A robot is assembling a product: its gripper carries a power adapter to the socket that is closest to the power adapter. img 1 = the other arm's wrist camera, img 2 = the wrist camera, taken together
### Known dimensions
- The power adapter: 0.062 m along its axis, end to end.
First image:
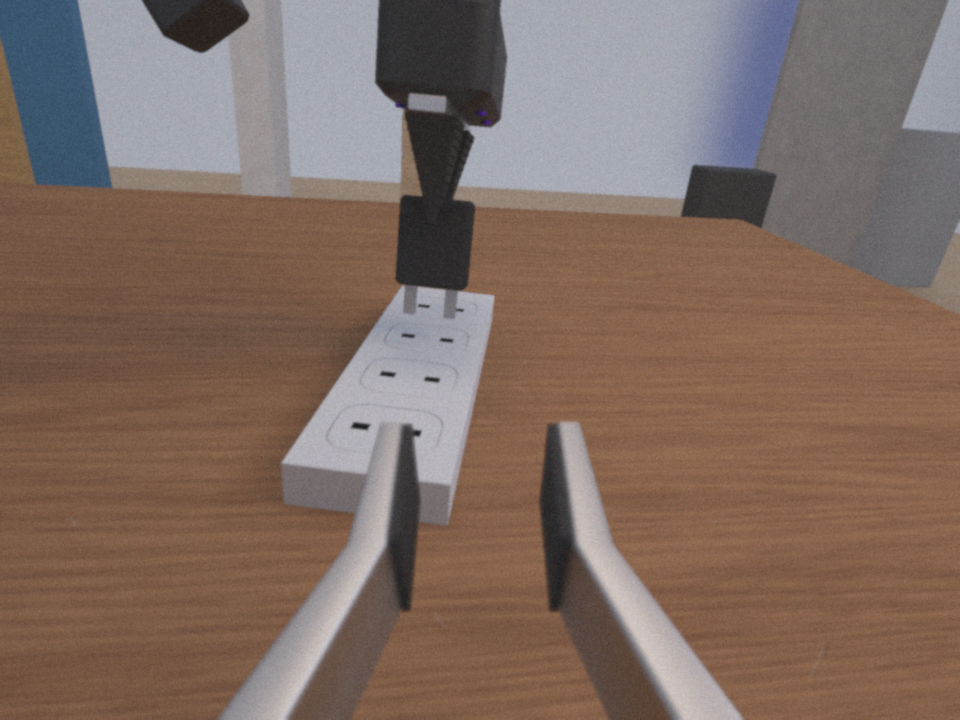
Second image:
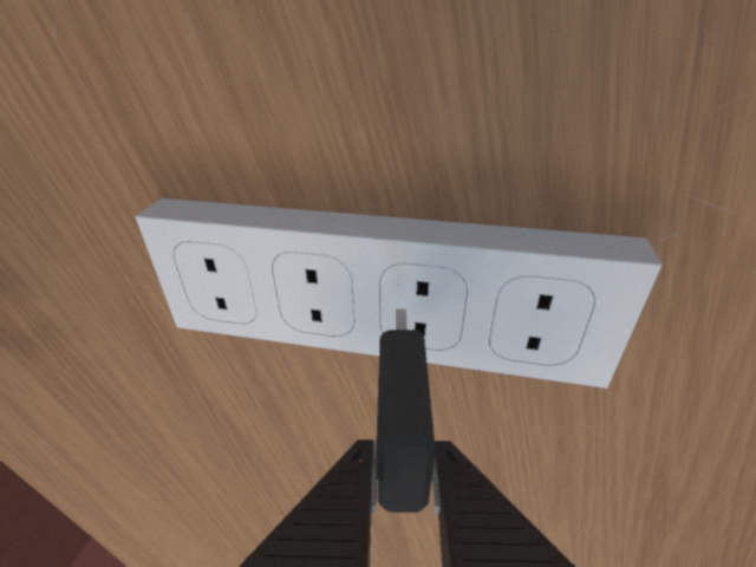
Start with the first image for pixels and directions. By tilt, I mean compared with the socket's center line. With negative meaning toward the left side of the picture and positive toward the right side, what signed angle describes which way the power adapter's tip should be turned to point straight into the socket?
+2°

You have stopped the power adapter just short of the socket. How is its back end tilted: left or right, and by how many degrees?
Right, 2°

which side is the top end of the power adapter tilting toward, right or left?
right

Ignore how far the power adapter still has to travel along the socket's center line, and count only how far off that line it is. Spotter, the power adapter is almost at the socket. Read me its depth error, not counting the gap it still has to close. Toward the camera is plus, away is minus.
+6.5 mm

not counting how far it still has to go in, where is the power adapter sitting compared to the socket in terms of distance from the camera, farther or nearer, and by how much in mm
nearer, 6.5 mm

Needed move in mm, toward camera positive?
-6.5 mm

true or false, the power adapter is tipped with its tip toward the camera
true

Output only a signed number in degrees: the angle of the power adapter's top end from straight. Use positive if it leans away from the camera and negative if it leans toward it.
10
